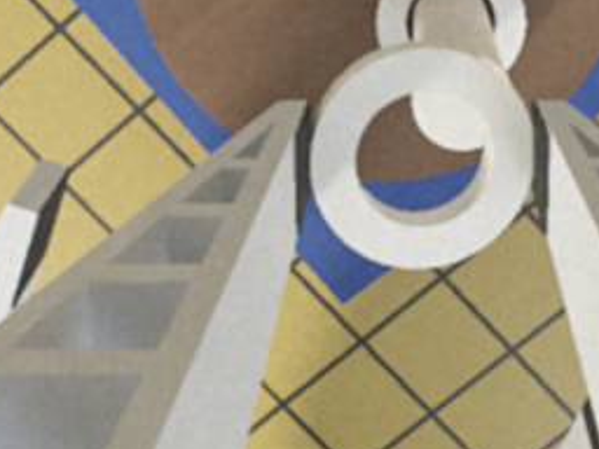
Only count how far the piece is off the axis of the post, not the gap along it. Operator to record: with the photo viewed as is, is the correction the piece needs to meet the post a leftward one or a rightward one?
Rightward
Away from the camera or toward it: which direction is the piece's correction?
Toward the camera.
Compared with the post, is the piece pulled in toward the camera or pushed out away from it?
Pushed out
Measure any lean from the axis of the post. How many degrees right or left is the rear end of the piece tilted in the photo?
10° right.
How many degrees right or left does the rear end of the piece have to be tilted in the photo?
10° left.
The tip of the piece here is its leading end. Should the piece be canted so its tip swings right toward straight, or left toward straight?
Right
